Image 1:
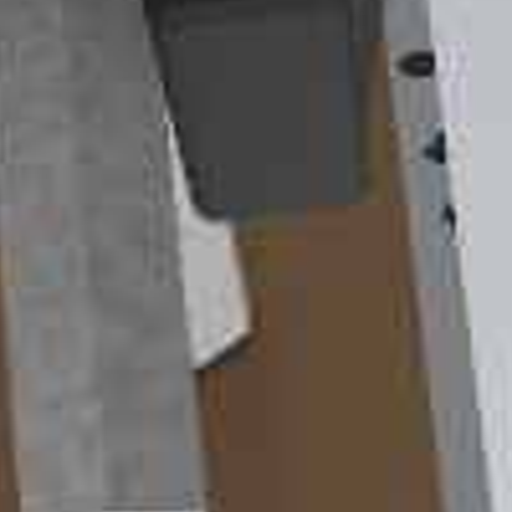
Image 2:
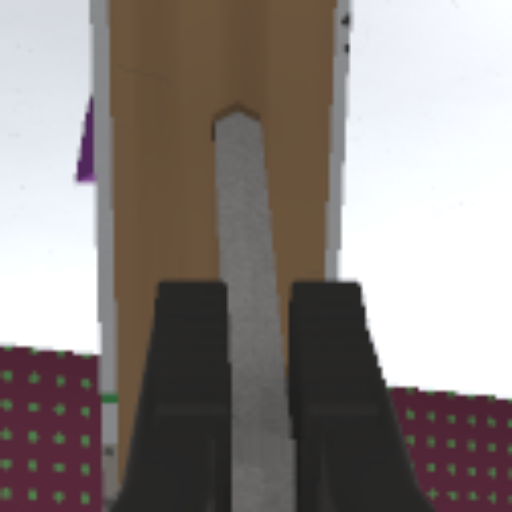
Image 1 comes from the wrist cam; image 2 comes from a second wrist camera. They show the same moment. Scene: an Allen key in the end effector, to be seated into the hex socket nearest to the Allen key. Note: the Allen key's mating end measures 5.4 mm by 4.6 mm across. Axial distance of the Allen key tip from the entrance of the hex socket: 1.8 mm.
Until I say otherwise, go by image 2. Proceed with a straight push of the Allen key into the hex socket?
Yes. It's lined up and straight, so guide it straight in.
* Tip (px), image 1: (192, 308)
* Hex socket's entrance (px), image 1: (193, 319)
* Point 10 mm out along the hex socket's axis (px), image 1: (177, 259)
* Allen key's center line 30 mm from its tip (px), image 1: (138, 100)
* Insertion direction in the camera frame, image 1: [0.01, 0.38, 0.92]
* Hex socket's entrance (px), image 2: (236, 127)
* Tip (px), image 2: (237, 134)
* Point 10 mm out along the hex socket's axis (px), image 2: (238, 166)
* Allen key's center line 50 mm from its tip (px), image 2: (254, 375)
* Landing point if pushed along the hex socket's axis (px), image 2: (237, 127)
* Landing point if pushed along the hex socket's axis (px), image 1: (195, 319)
